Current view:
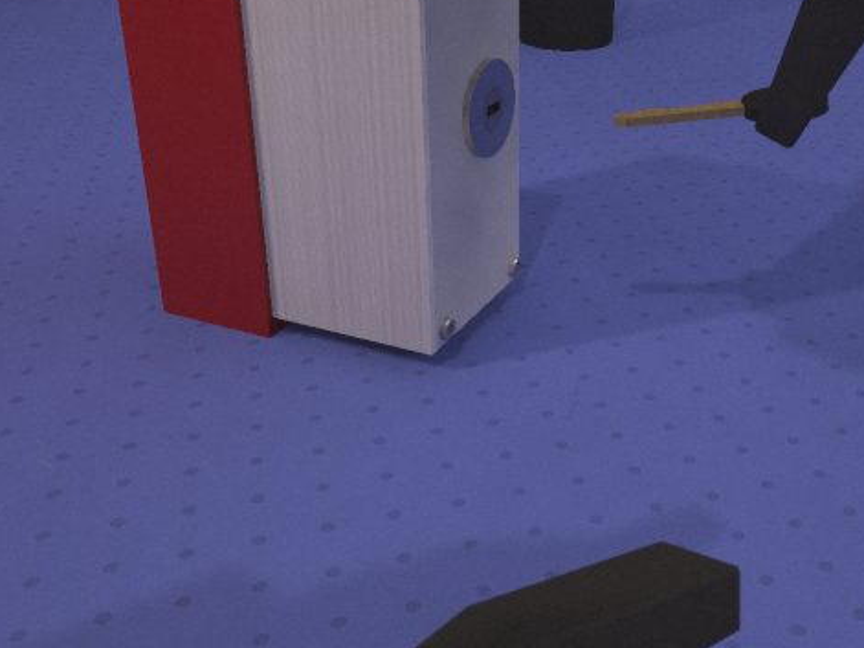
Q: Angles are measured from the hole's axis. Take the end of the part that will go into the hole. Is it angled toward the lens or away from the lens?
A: Toward the lens
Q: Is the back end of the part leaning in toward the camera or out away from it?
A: away
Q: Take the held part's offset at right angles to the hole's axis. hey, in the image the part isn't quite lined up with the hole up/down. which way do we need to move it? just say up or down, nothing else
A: down
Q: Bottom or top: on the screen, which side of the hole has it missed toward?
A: top
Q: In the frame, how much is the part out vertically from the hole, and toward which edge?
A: 1.9 mm, toward the top edge
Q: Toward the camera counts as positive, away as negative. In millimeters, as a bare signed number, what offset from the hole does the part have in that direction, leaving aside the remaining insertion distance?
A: 4.1
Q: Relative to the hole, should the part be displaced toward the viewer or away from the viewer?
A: Away from the viewer
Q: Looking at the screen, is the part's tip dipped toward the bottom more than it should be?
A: Yes
